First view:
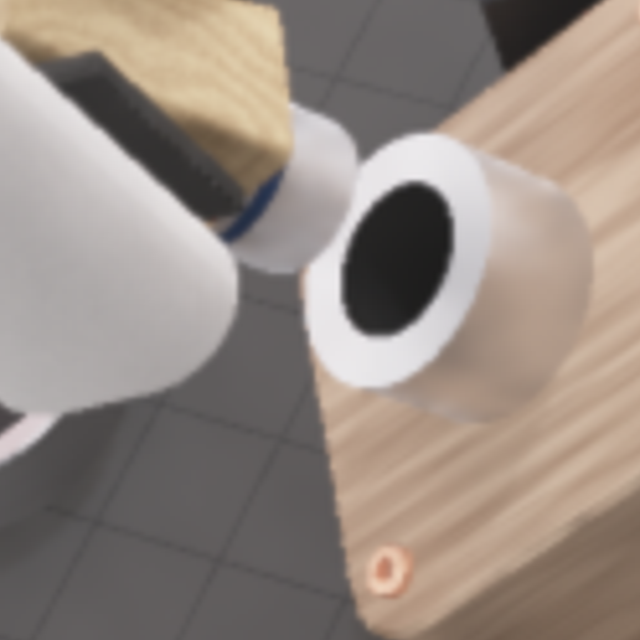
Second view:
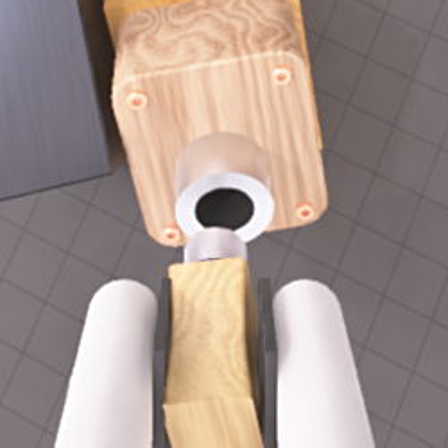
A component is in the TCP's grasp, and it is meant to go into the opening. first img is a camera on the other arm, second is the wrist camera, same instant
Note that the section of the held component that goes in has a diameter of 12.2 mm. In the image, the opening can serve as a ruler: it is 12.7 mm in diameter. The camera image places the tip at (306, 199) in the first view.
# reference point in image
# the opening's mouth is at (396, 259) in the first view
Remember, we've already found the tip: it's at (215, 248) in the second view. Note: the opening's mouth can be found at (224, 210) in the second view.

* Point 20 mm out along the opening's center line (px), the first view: (190, 178)
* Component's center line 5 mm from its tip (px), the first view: (253, 177)
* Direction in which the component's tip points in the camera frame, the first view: [0.65, 0.33, 0.68]
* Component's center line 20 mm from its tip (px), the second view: (215, 352)
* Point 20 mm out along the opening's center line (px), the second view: (231, 301)
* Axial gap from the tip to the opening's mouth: 0.0087 m
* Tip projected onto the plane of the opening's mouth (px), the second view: (213, 211)
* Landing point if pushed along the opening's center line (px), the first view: (392, 234)
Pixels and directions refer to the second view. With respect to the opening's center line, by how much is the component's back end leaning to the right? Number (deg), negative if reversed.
-3.0
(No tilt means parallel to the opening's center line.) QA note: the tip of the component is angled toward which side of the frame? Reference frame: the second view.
Right
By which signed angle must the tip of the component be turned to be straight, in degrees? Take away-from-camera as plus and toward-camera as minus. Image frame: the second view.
+1.8°
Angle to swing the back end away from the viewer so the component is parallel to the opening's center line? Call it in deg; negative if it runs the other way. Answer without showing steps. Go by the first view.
-3.3
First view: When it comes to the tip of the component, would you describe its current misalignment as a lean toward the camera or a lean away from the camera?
Toward
